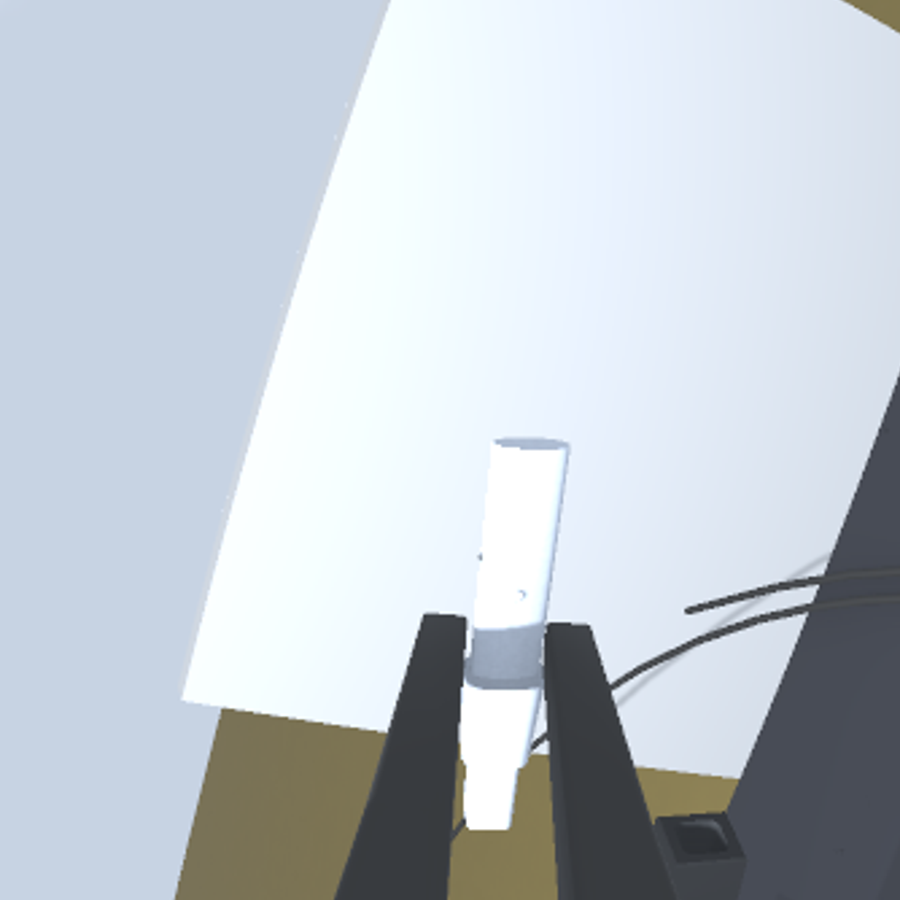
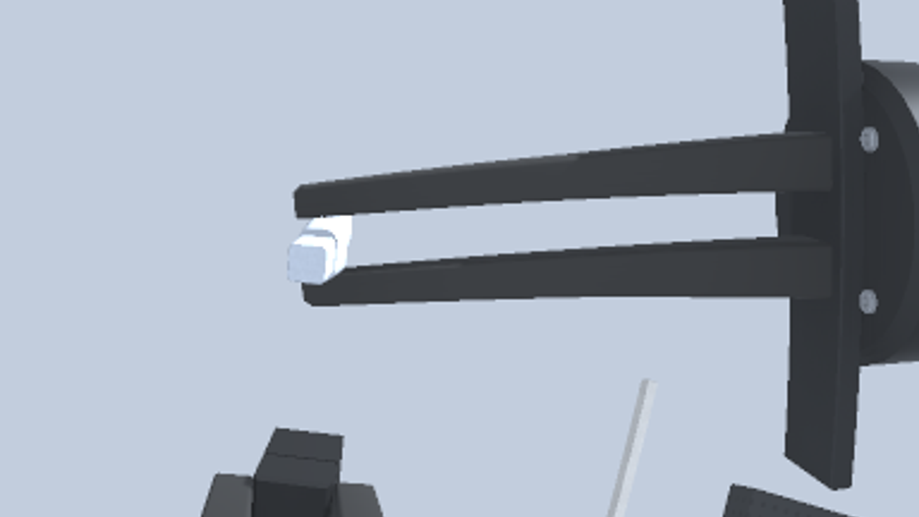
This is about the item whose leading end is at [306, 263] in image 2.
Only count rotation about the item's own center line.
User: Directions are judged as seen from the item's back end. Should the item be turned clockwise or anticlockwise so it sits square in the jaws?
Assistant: clockwise
